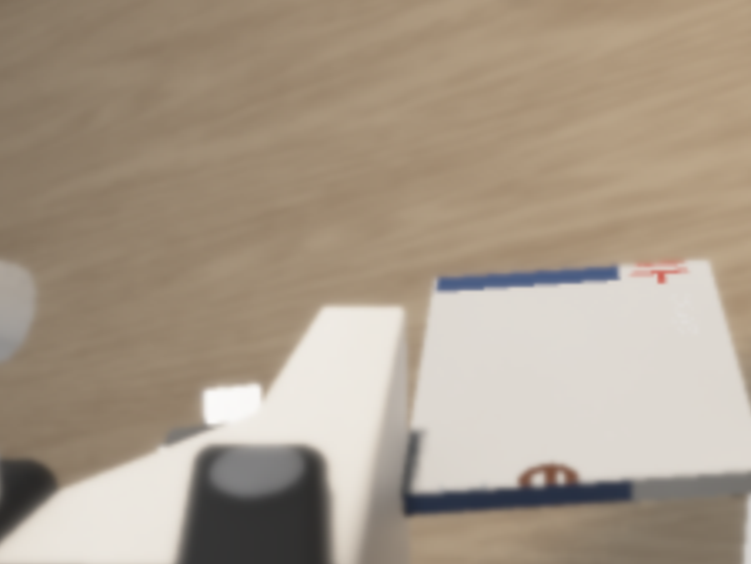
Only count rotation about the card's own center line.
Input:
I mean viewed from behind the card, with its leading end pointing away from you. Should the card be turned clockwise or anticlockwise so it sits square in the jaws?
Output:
clockwise
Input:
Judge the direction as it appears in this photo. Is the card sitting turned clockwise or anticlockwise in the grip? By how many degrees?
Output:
anticlockwise, 5 degrees
